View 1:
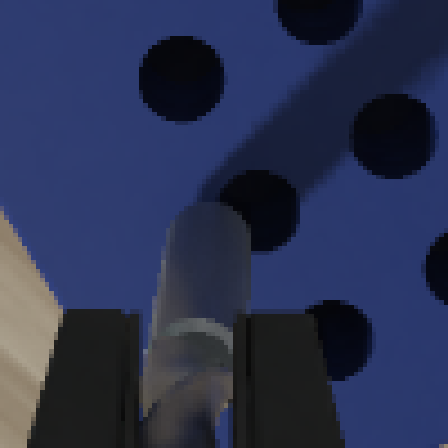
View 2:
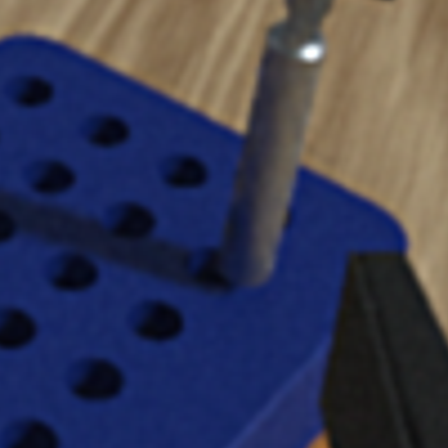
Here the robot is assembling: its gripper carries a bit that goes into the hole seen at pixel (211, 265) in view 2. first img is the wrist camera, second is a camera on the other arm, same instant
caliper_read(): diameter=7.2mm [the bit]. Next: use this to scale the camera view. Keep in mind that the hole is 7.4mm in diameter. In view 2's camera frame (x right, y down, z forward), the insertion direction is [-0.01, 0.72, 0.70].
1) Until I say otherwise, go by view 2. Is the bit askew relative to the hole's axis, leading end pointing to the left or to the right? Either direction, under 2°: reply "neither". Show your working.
Leading end at (242, 270)
30 mm back along its center line: (285, 89)
If it were straight, that would be at (280, 85)
The difference has a component of 5.3 px to the right
At about 8.51 px/mm, that's 5.3 / 8.51 = 0.6 mm
Its rear end leans asin(0.6 / 30) = 1° that way, so its leading end points to the left
Final answer: neither
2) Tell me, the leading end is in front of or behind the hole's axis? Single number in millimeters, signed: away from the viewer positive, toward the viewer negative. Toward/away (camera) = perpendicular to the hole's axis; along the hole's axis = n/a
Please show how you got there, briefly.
View 2: leading end at (242, 270), hole at (211, 265)
View 1: leading end at (208, 240), hole at (257, 212)
Let g be the gap along the axis, d the offset away from view 2's camera, and s the offset to the right in view 2
s ≈ 4.1 mm
In view 2 it looks 0.2 mm out along the axis: 0.74 g + 0.68 d - 0.01 s = 0.2
In view 1 it looks -4.5 mm across the axis (right is positive): 0.73 d - 0.69 s = -4.5
Solving: g = 2.4 mm, d = -2.3 mm
Final answer: -2.3
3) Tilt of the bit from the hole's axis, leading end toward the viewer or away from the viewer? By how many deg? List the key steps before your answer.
If it were straight, the bit would be seen about 48° from end-on
It's seen about 46° from end-on
Its rear end leans 48 - 46 = 2° toward the viewer, so its leading end points away from the viewer
Final answer: 2° away
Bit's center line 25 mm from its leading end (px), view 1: (201, 319)
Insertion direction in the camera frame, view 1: [0.04, -0.28, 0.96]
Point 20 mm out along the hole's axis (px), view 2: (234, 147)
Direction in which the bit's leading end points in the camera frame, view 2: [-0.02, 0.70, 0.71]
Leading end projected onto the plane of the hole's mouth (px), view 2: (239, 283)
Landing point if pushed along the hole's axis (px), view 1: (208, 234)
